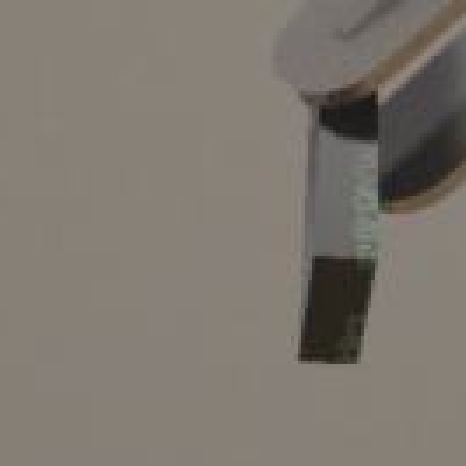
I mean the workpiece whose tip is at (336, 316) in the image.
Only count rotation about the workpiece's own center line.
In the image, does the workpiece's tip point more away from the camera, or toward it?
toward
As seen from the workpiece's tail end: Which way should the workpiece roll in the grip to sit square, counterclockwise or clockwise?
clockwise
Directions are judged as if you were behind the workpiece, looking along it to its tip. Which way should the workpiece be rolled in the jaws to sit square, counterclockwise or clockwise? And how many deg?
clockwise, 31 deg
